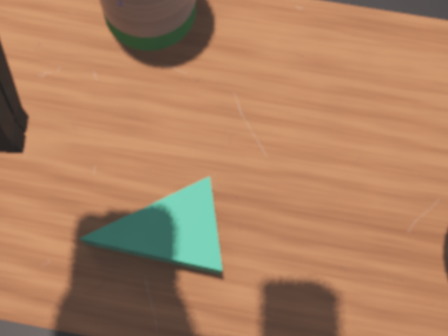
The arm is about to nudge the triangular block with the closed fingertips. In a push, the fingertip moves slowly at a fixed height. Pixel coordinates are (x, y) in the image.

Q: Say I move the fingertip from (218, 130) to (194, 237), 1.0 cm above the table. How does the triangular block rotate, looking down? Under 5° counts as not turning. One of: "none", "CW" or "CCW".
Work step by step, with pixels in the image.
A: In the image, it goes mostly down.
The center of mass is at (171, 230).
The push's line passes right of the center of mass.
Pushing down, right of the center of mass, turns it clockwise.
Answer: CW
